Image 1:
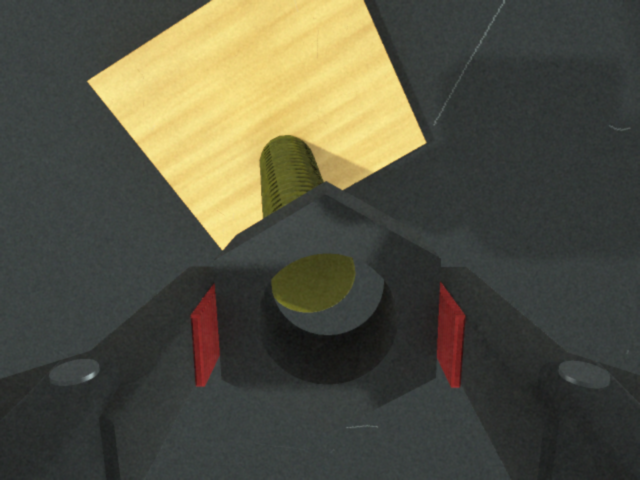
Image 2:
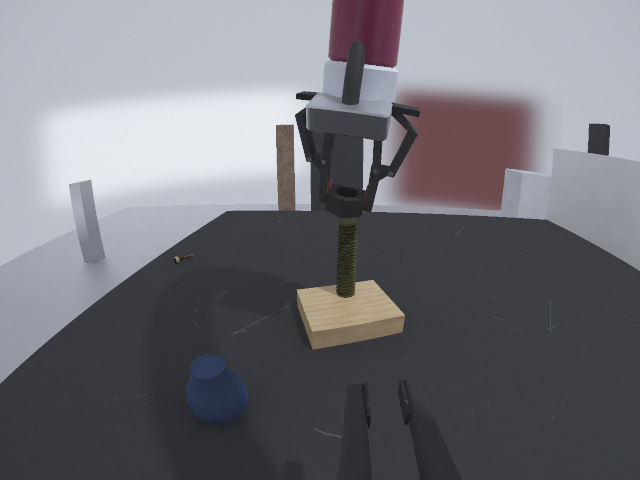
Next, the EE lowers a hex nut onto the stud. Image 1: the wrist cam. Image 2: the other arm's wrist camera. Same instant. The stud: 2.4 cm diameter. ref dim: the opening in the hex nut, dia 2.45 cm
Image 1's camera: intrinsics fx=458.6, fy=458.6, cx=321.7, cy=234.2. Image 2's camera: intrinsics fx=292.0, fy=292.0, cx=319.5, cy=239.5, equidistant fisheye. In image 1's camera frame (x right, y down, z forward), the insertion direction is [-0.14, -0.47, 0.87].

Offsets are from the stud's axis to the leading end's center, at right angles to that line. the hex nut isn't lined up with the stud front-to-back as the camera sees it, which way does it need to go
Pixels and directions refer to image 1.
back, away from the camera

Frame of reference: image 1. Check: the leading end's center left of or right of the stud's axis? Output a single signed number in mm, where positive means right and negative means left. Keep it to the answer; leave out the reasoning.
3.3

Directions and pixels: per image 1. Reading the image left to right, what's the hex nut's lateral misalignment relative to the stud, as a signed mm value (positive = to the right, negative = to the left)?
+3.3 mm

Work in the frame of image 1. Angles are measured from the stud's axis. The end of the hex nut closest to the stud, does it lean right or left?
It leans right.

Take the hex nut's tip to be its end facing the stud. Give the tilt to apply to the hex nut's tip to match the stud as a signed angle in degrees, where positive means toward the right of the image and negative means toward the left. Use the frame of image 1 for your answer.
-5°

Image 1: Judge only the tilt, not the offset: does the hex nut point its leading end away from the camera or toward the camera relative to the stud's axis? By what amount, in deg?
Away, 17°

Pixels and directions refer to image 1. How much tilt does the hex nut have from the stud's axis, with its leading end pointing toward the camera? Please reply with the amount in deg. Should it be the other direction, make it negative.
-17
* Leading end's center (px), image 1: x=327, y=282
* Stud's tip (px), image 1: x=312, y=278
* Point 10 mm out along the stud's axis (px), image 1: x=317, y=301
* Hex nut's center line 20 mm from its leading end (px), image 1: x=327, y=320
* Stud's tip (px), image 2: x=347, y=221
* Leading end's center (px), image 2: x=345, y=208
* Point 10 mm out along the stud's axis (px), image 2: x=347, y=213
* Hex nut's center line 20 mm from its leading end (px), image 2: x=347, y=192
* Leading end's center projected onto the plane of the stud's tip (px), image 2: x=344, y=223
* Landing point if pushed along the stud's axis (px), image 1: x=317, y=244

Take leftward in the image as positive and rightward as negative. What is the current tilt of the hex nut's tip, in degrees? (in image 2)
6°

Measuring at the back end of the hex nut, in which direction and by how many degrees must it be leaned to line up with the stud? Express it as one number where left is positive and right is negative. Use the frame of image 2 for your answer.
+6°
